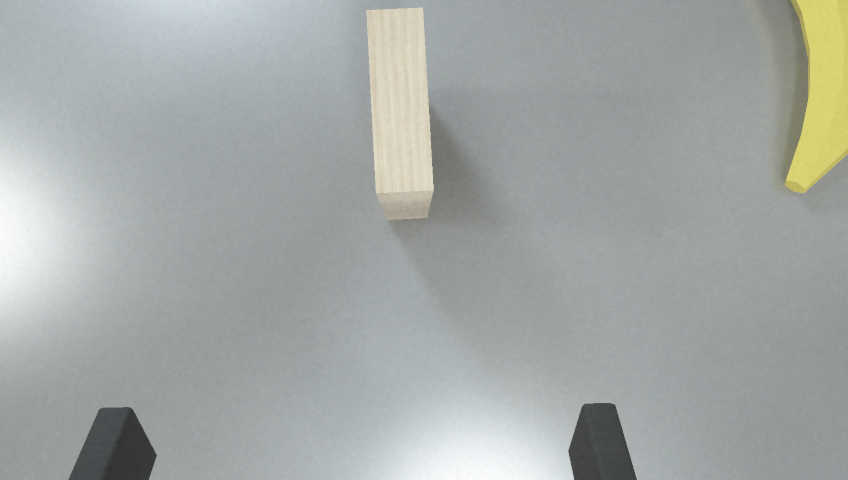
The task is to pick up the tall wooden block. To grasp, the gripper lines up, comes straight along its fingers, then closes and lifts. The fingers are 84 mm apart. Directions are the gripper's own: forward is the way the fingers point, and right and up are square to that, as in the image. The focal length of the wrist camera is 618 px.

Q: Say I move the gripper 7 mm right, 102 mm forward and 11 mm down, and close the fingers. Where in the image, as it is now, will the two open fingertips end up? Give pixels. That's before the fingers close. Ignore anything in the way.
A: (276, 174) and (528, 174)

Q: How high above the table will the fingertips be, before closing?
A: 58 mm

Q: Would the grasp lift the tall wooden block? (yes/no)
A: yes

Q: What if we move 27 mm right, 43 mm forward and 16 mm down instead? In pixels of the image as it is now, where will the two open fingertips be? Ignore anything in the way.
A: (317, 320) and (631, 318)

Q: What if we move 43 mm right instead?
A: (366, 429) and (788, 425)

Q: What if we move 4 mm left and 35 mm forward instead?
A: (174, 301) and (527, 300)

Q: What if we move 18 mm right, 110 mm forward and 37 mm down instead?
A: (320, 219) and (547, 218)

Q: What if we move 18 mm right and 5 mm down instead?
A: (242, 445) and (655, 441)

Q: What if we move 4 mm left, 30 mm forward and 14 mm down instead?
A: (185, 355) and (526, 352)

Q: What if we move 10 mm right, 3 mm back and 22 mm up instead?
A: (162, 375) and (658, 371)
